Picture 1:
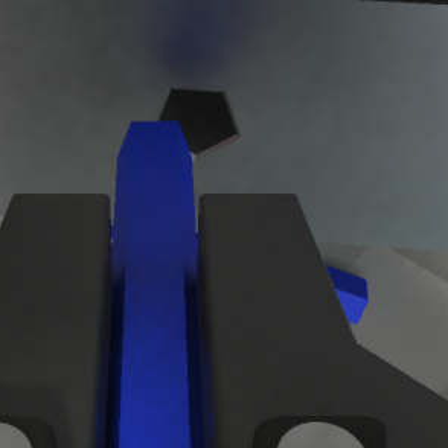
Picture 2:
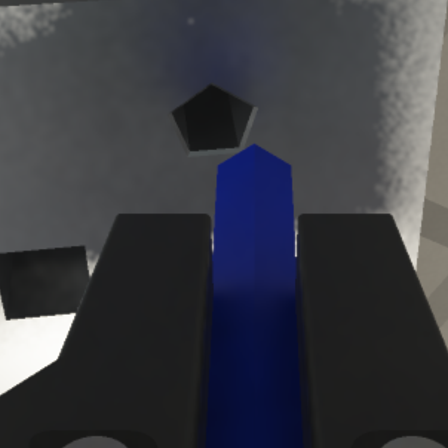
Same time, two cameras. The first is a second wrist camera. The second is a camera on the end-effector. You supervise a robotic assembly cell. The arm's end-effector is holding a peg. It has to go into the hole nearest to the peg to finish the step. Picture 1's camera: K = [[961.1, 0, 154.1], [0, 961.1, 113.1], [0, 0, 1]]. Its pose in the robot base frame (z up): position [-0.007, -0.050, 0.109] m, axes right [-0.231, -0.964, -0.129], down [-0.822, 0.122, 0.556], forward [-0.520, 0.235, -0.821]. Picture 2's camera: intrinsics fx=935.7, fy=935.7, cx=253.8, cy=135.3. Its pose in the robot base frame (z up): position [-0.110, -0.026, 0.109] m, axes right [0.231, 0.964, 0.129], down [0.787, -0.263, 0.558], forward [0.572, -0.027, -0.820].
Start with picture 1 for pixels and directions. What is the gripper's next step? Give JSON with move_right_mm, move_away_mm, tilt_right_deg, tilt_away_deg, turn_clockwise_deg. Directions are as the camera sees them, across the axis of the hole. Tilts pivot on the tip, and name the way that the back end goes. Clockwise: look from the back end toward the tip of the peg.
{"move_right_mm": 3.5, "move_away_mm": 1.1, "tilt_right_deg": -7, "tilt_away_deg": 1, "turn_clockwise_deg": -1}

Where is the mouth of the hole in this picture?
[195, 122]

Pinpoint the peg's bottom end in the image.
[154, 145]

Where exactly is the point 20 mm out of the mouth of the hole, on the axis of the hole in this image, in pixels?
[172, 259]

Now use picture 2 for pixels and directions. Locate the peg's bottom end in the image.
[254, 172]

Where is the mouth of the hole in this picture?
[213, 123]

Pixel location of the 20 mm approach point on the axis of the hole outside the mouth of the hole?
[236, 255]

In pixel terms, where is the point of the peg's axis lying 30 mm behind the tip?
[254, 429]

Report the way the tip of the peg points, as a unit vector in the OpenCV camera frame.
[0.00, -0.56, 0.83]

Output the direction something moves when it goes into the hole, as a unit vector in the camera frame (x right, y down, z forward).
[-0.13, -0.56, 0.82]

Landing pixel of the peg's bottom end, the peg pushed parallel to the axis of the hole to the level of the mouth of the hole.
[245, 134]

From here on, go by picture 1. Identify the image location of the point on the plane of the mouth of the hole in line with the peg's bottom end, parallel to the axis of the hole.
[163, 106]
